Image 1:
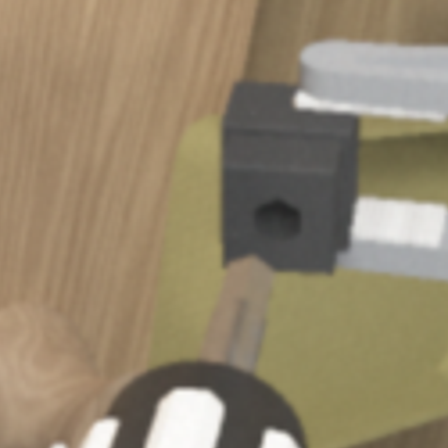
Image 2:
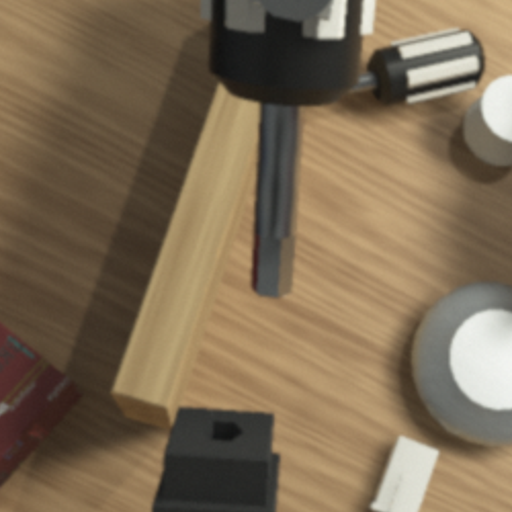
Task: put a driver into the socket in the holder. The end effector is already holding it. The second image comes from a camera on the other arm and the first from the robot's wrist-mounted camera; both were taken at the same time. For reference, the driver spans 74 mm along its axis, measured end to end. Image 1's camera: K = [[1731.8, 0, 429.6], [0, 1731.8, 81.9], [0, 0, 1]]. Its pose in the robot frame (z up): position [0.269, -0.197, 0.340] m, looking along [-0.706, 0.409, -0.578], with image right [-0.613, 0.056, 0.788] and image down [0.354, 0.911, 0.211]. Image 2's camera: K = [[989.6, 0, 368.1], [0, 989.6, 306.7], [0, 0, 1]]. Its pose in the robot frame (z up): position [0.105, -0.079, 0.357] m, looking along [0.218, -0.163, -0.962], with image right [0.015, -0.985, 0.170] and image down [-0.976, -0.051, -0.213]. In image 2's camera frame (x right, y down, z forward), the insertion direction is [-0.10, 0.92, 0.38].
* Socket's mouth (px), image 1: (277, 221)
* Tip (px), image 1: (250, 277)
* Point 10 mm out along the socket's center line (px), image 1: (268, 258)
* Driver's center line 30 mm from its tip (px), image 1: (210, 424)
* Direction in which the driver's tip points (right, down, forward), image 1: [0.05, -0.43, 0.90]
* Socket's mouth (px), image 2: (221, 431)
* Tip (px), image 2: (271, 291)
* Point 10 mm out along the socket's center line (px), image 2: (224, 377)
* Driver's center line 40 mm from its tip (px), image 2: (286, 31)
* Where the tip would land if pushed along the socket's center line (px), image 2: (262, 432)
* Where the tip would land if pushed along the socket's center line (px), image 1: (276, 178)
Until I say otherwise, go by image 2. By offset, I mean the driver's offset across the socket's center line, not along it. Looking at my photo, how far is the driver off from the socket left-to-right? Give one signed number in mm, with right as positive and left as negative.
+7 mm
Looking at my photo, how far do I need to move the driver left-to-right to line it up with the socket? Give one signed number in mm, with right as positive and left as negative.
-7 mm
